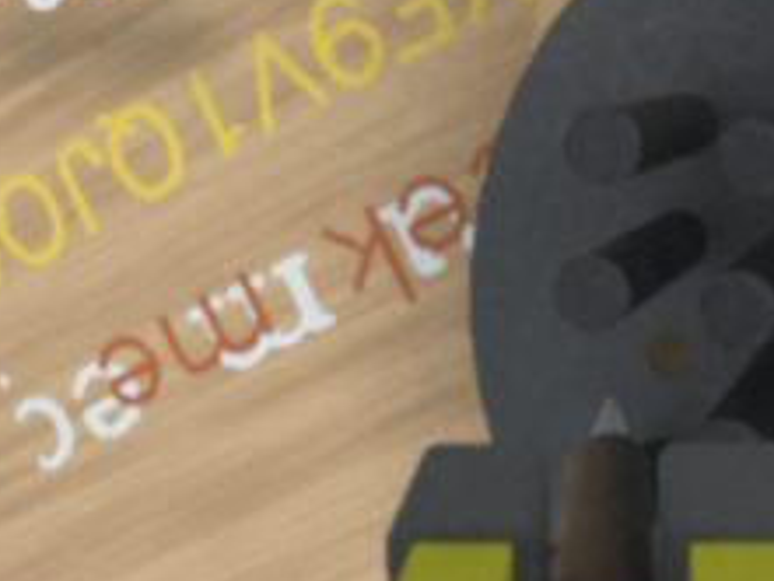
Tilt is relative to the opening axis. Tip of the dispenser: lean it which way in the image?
Right
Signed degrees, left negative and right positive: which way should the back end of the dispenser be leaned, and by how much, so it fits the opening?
-11.2°
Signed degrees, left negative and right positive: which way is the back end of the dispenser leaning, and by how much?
+11.2°
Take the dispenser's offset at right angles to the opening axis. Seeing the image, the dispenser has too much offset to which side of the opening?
The left
